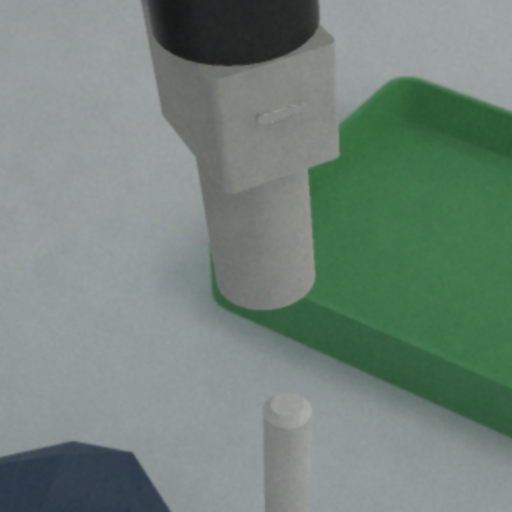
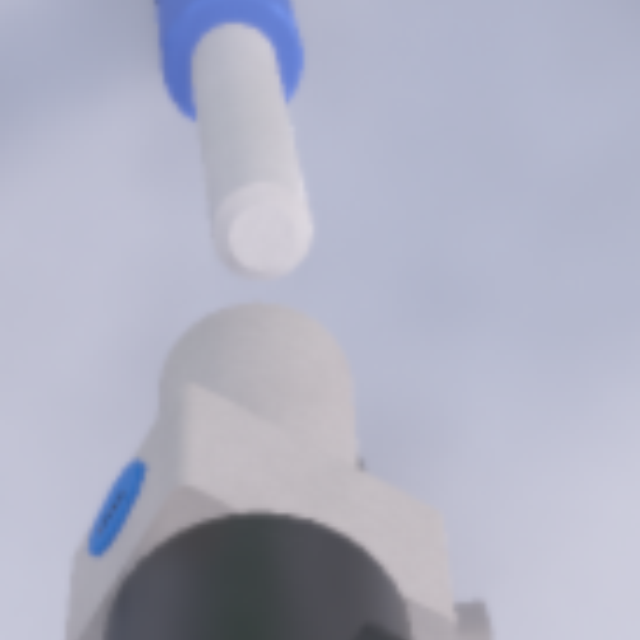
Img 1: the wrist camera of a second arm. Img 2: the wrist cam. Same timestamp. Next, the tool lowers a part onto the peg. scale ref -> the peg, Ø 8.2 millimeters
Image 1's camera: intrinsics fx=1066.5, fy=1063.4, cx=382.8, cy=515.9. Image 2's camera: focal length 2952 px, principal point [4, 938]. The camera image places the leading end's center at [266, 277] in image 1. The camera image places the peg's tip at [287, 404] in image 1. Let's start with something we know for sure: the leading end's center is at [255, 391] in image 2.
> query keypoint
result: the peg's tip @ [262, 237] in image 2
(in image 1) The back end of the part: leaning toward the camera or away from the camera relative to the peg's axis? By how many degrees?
Toward, 2°
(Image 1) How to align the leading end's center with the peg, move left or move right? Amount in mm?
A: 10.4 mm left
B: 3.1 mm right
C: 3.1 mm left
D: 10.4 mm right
B
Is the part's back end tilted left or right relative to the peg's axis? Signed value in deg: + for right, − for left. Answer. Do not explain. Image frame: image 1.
-4
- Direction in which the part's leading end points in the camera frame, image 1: [0.00, 0.59, 0.81]
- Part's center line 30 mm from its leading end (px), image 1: [243, 86]
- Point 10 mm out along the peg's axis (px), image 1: [287, 360]
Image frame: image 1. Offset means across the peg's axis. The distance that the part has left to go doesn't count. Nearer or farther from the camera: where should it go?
farther
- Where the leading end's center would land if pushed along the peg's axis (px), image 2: [238, 271]
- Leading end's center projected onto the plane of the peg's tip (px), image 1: [268, 409]
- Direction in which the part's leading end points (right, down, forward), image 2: [0.07, -0.57, 0.82]
